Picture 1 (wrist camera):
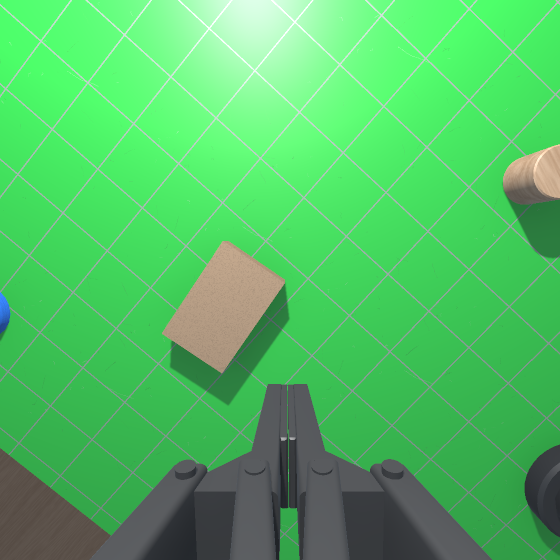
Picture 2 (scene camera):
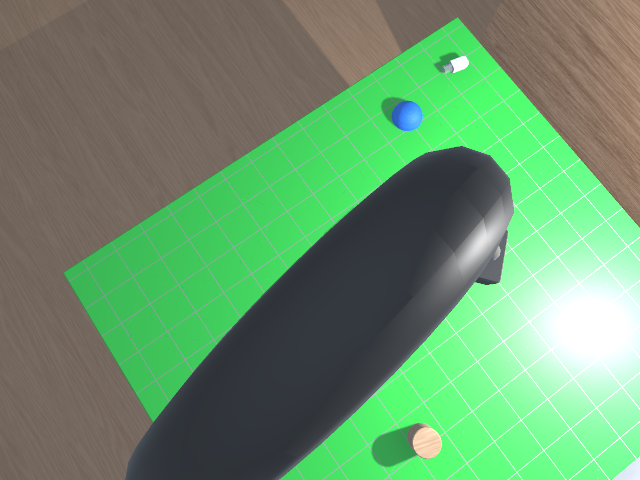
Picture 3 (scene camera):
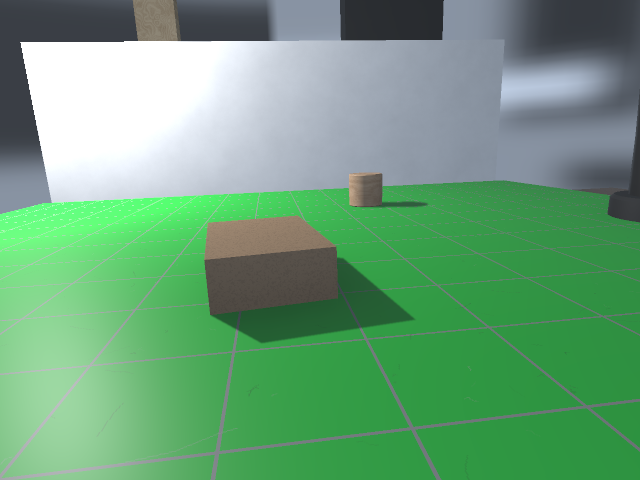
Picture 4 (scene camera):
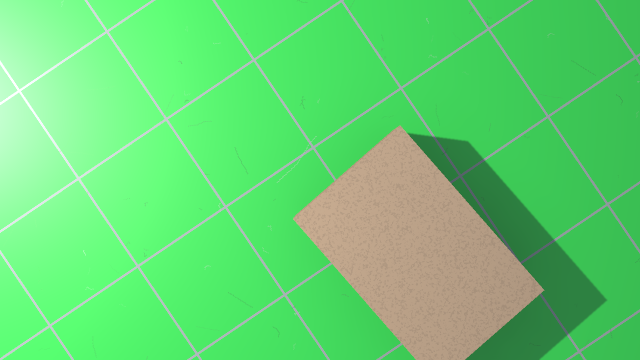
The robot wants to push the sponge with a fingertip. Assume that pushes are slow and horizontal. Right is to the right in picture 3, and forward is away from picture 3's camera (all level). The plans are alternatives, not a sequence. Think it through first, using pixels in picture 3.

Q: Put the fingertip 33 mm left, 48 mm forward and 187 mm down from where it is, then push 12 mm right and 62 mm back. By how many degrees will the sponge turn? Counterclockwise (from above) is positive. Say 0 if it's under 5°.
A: Center of mass: (263, 254)
Path: (286, 235) to (297, 256)
Looking along the push, its line passes 23 mm left of the center of mass.
Pushing on the left turns it clockwise.
Answer: -20

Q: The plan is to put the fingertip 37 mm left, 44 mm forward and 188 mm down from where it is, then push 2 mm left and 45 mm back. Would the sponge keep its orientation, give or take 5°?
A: Center of mass: (263, 254)
Path: (282, 238) to (273, 252)
Looking along the push, its line passes 1 mm right of the center of mass.
That leaves almost no lever to turn it.
Answer: Yes
